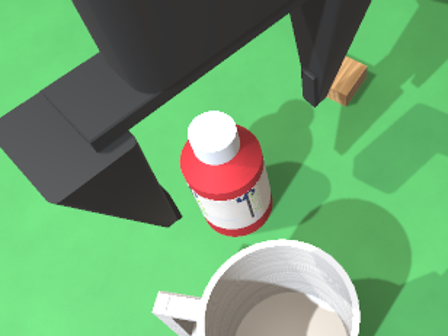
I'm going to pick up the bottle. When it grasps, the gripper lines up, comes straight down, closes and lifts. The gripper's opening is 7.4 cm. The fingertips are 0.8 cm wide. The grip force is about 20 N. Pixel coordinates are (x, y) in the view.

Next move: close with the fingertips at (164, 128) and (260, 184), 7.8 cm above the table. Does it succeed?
Yes
